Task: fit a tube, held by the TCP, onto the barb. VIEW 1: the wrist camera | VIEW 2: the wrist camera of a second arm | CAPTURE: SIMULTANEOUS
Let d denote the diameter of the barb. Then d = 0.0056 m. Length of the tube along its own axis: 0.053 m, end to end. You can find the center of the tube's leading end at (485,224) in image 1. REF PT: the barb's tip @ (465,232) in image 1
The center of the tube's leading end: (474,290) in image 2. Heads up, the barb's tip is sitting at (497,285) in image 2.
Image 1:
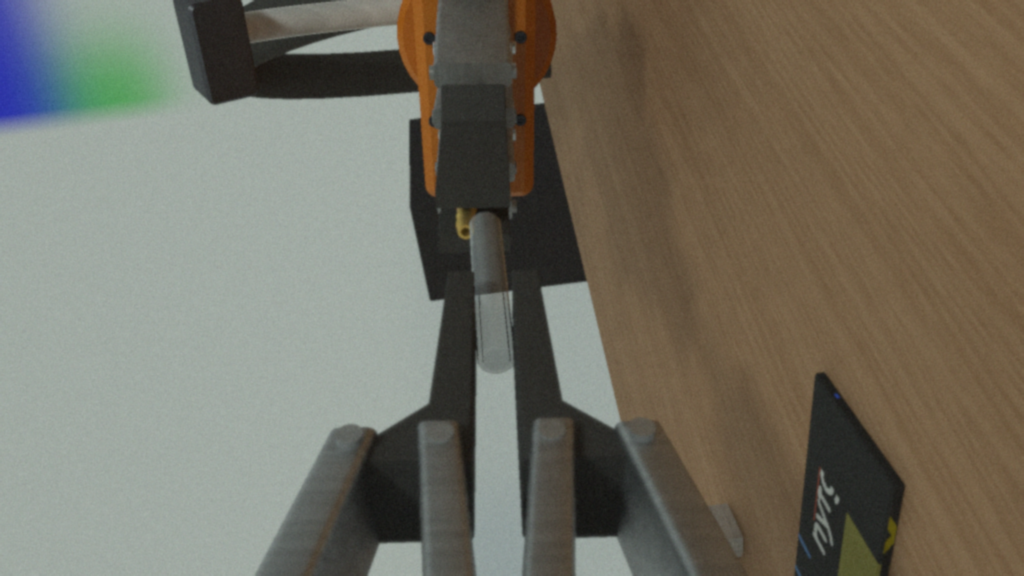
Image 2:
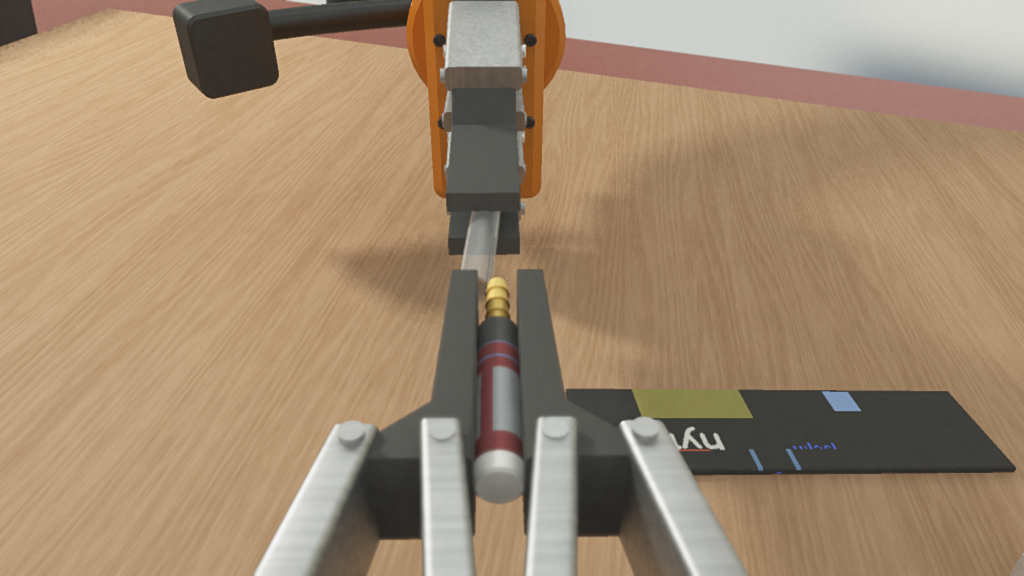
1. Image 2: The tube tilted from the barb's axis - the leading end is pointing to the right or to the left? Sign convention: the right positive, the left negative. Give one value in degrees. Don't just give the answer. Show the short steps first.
Leading end at (474,290)
30 mm back along its center line: (482,232)
If it were straight, that would be at (476,228)
The difference has a component of 6.8 px to the right
At about 3.62 px/mm, that's 6.8 / 3.62 = 1.9 mm
Its tail end leans asin(1.9 / 30) = 4° that way, so its leading end points to the left
So: -4

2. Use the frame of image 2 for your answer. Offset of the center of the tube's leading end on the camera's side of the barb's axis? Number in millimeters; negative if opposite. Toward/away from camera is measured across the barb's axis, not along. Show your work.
Image 2: leading end at (474,290), barb at (497,285)
Image 1: leading end at (485,224), barb at (465,232)
Let g be the gap along the axis, d the offset away from image 2's camera, and s the offset to the right in image 2
s ≈ -5.5 mm
In image 2 it looks -1.1 mm out along the axis: 0.56 g - 0.83 d - 0.02 s = -1.1
In image 1 it looks 5.1 mm across the axis (right is positive): 1.0 d + 0.09 s = 5.1
Solving: g = 6.1 mm, d = 5.6 mm
So: -5.6

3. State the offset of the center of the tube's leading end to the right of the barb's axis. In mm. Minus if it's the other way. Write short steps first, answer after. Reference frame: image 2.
Leading end at (474,290), barb at (497,285)
Gap along the axis ≈ 6.0 mm
Pushed straight on, it lands at (473,304)
Its miss has a component of 23.4 px to the left
Scale that way ≈ 4.23 px/mm
Offset = 23.4 / 4.23 = 5.5 mm
So: -5.5

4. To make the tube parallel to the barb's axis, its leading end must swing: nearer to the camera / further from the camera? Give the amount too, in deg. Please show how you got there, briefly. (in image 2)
Leading end at (474,290)
30 mm back along its center line: (482,232)
If it were straight, that would be at (476,228)
The difference has a component of 3.9 px further from the camera
At about 3.14 px/mm, that's 3.9 / 3.14 = 1.2 mm
Its tail end leans asin(1.2 / 30) = 2° that way, so its leading end points nearer to the camera
So: Further, 2 deg
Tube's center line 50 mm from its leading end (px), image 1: (495,351)
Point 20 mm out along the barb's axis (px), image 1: (464,271)
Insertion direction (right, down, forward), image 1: [-0.03, -0.56, 0.83]
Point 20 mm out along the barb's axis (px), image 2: (496,241)
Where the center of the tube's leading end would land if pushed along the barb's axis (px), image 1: (485,213)

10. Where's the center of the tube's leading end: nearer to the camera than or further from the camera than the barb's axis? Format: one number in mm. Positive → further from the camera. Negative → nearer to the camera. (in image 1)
-5.9

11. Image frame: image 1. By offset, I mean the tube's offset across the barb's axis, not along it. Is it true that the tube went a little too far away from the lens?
No
